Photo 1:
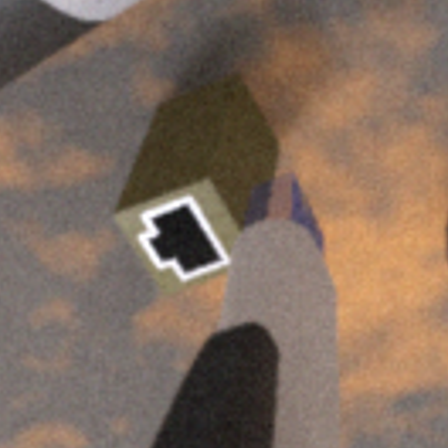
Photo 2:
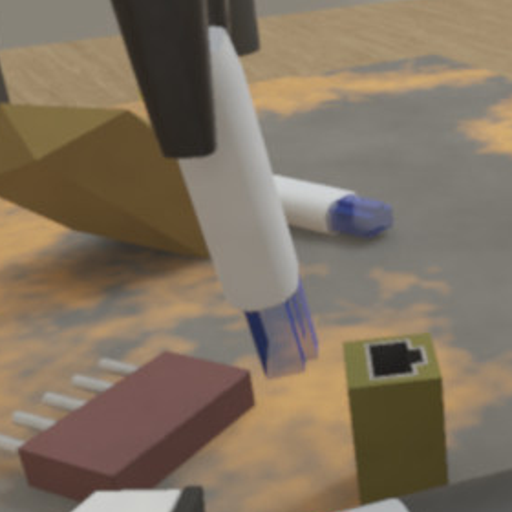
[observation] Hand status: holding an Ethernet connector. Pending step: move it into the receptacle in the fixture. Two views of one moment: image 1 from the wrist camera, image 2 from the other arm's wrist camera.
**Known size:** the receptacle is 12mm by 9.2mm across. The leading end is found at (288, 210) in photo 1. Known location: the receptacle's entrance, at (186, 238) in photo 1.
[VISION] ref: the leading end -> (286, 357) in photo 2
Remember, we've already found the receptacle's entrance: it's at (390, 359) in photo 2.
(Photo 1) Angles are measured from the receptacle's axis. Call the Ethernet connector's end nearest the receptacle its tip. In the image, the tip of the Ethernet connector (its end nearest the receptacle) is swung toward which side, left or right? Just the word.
left
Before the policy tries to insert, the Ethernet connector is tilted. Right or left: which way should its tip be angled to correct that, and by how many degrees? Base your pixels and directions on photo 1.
Right, 2.5 degrees
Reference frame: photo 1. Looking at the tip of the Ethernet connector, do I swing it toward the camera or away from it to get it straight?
Toward
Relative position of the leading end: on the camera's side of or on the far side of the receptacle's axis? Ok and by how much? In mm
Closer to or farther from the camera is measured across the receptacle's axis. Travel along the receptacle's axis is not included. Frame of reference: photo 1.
10.9 mm to the camera's side
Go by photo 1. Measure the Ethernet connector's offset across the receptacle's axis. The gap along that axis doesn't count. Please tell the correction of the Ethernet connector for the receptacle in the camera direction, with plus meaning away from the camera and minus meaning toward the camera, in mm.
+10.9 mm
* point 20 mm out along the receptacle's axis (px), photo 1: (154, 345)
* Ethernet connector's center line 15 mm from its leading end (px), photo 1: (284, 274)
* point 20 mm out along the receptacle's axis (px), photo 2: (381, 255)
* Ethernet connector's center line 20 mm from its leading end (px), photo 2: (255, 257)
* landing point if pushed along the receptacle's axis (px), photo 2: (288, 371)
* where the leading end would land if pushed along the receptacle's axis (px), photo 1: (290, 198)
